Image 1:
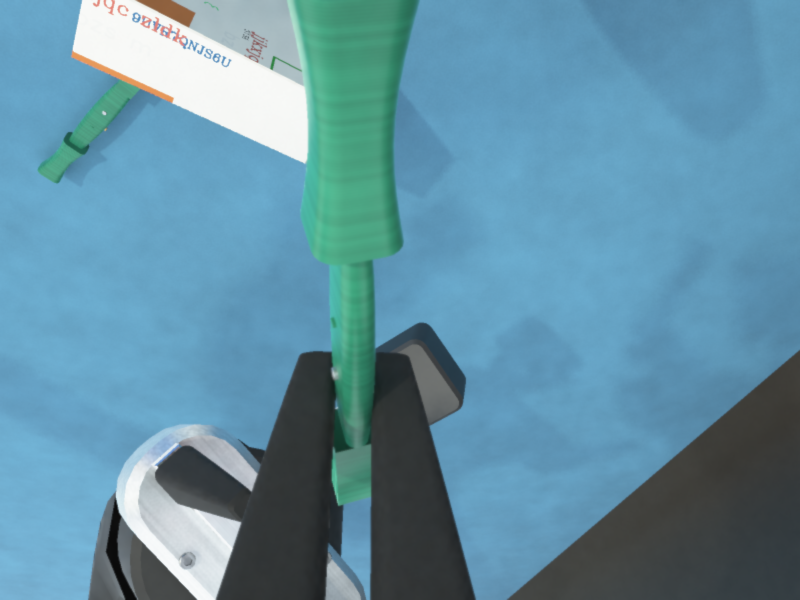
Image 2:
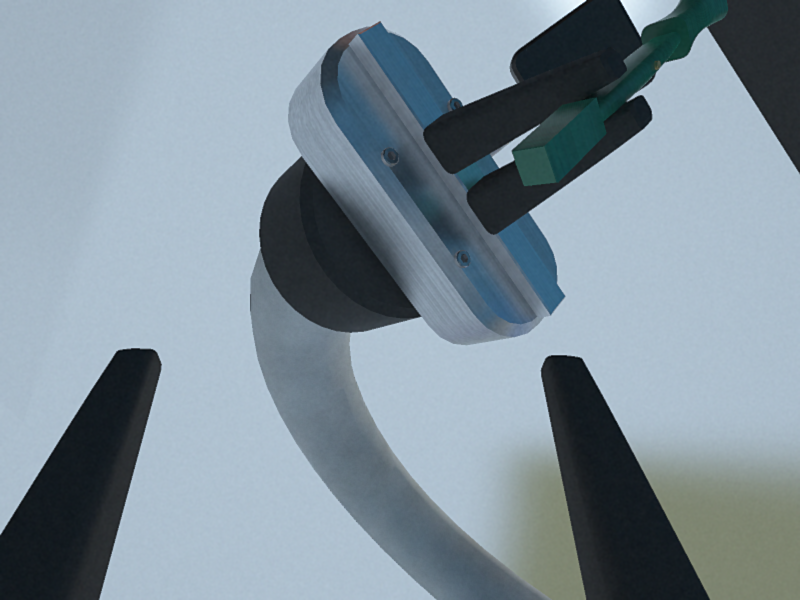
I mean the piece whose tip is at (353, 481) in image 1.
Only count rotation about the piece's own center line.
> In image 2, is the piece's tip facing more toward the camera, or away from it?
toward
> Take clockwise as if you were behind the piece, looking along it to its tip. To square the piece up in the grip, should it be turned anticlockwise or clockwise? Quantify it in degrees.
clockwise, 16 degrees
